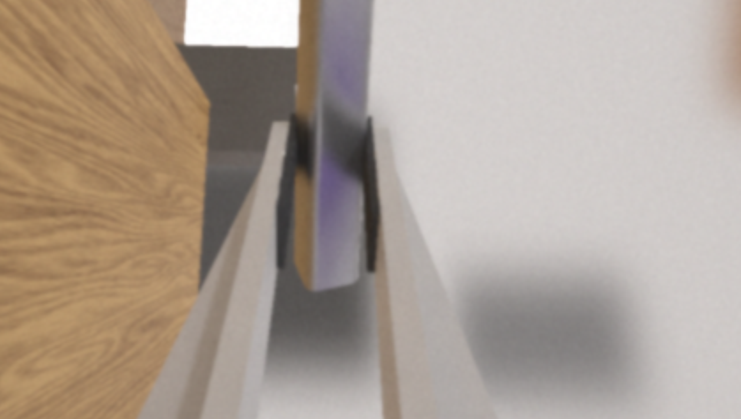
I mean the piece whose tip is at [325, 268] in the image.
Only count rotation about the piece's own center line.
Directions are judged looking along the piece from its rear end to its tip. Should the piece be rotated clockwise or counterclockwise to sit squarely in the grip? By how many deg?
clockwise, 20°
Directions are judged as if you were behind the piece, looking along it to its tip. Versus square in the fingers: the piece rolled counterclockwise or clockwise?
counterclockwise
